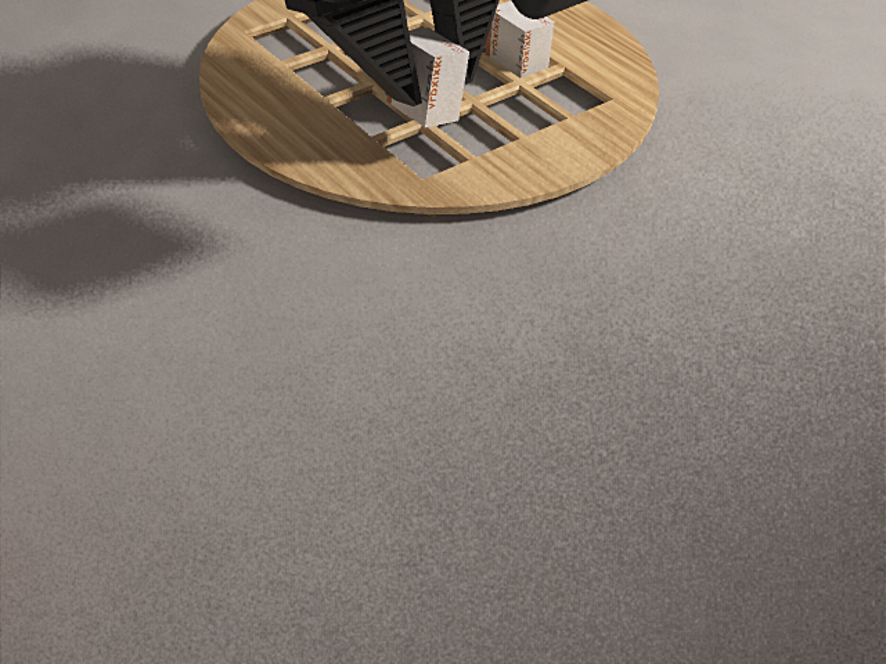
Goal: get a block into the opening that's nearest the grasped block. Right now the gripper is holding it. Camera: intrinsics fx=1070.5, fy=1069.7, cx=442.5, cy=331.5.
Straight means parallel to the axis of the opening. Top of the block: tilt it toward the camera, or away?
Toward

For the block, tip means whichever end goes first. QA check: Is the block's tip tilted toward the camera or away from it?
The tip is tilted 9° toward the camera.

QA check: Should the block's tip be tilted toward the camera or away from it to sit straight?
The tip should be tilted 9° away from the camera.

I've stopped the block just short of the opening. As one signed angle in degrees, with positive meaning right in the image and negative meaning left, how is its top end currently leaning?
6°

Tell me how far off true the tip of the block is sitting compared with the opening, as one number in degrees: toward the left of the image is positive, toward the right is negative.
6°

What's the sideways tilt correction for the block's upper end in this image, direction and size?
Left, 6°

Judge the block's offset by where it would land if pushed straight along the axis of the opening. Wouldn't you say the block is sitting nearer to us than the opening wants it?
No
